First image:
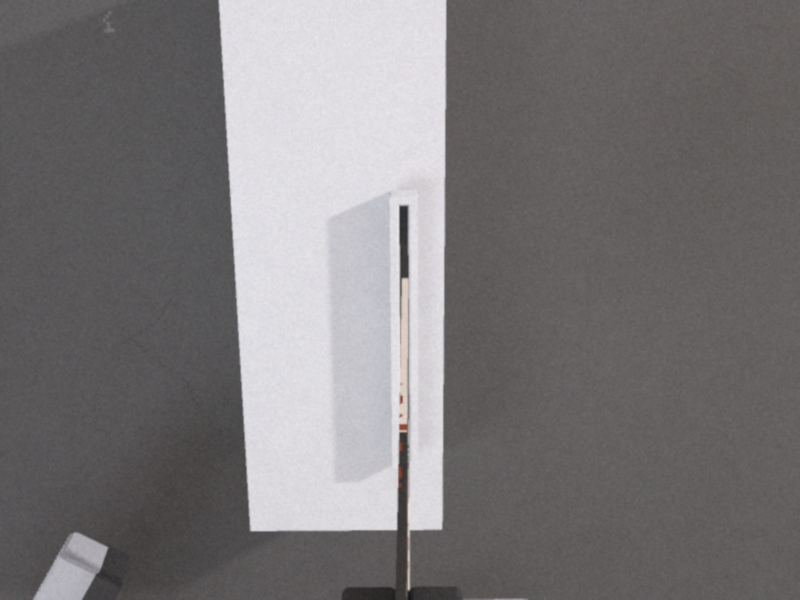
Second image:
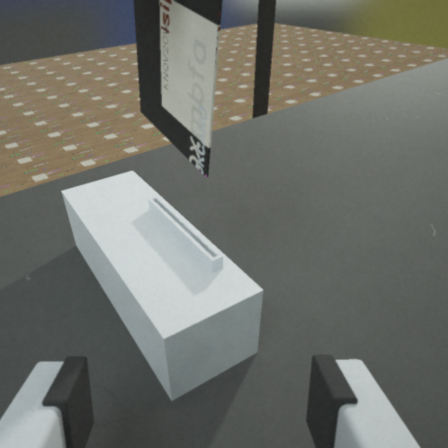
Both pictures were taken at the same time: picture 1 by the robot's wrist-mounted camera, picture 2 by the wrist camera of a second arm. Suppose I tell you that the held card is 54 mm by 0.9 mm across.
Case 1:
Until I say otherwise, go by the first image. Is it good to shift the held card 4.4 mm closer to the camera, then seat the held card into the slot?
No. That move goes the wrong way. Tilt the held card's tail end 10° closer to the camera, pivoting on its tip. Move the held card 4.4 mm farther from the camera. Then slide it straight in.
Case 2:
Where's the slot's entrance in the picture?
(404, 338)
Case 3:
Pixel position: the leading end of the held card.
(406, 390)
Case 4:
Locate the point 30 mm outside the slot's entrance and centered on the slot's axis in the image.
(405, 397)
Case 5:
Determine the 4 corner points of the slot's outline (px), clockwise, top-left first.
(398, 208), (408, 208), (409, 458), (400, 458)
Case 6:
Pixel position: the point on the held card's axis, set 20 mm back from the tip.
(405, 463)
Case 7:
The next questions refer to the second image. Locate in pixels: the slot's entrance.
(181, 224)
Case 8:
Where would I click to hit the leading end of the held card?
(171, 141)
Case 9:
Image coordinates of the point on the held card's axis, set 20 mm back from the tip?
(170, 93)
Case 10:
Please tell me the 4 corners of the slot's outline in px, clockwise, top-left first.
(153, 199), (156, 198), (216, 254), (212, 256)
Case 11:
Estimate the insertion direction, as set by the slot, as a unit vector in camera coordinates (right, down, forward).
[0.03, 0.80, 0.60]
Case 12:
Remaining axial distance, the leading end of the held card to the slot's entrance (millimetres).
37.4 mm
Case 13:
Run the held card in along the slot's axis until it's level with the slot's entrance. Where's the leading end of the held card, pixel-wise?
(177, 219)
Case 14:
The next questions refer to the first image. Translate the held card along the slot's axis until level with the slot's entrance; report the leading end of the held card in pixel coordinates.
(405, 317)
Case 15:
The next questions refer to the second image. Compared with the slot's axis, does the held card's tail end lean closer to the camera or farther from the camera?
closer
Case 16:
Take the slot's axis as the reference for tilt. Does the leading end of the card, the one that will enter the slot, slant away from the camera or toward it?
away
